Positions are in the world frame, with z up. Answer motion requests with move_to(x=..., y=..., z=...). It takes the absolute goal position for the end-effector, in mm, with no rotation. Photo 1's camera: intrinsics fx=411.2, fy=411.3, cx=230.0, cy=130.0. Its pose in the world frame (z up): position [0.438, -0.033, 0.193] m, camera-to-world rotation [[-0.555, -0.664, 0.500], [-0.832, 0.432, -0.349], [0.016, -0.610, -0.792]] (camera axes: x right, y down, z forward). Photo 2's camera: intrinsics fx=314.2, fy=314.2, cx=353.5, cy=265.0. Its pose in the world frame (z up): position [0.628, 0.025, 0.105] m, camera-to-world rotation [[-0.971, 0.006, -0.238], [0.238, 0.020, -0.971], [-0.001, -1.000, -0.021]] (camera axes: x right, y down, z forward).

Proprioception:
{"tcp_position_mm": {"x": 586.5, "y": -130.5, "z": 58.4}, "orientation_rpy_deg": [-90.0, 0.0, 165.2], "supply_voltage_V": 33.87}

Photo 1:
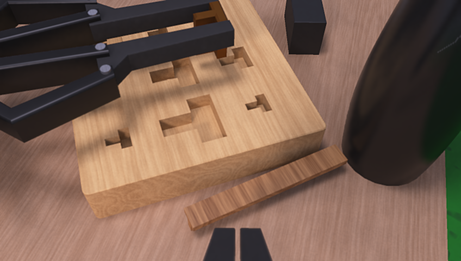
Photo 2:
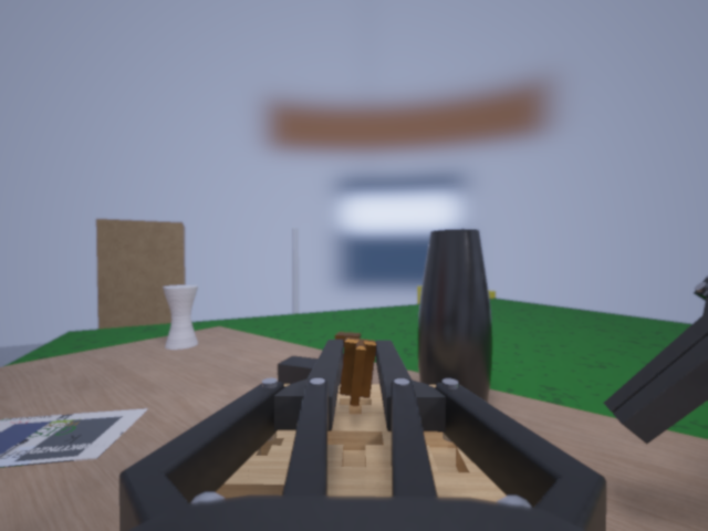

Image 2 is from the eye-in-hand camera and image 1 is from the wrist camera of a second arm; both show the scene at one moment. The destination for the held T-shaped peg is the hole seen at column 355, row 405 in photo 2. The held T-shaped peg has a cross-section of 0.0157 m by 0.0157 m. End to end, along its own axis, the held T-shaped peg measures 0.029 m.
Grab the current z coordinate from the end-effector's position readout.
58.4 mm
